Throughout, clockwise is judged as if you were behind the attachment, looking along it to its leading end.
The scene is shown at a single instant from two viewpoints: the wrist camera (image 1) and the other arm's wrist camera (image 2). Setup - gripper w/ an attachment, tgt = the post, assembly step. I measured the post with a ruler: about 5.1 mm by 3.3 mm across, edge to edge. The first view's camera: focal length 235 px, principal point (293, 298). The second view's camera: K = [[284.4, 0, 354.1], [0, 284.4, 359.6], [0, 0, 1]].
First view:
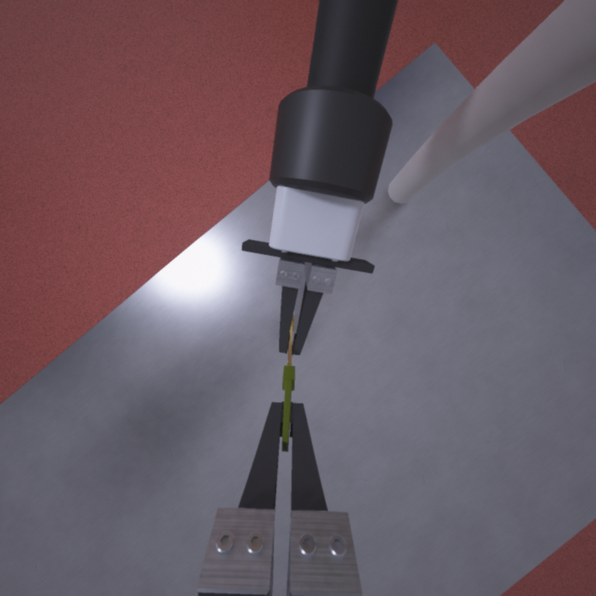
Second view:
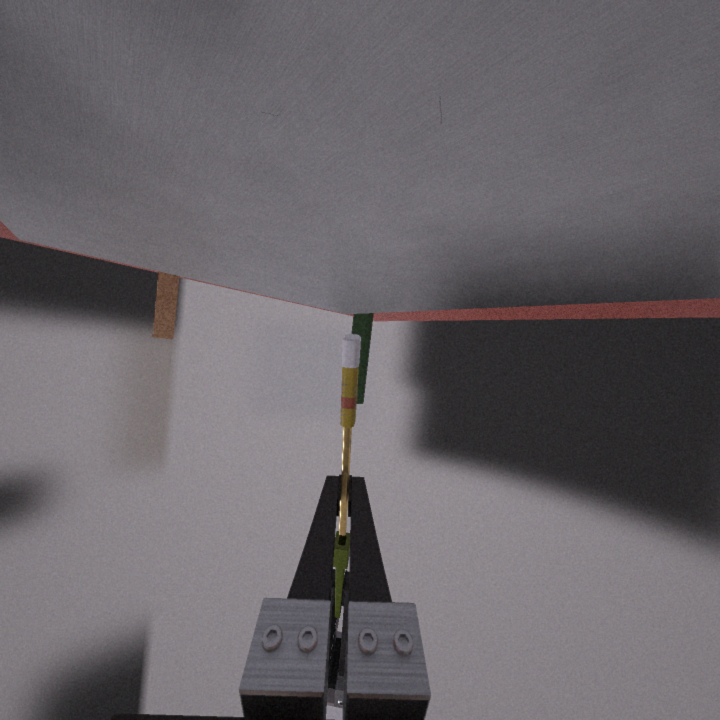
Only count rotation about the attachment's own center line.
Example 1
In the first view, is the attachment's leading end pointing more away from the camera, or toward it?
away
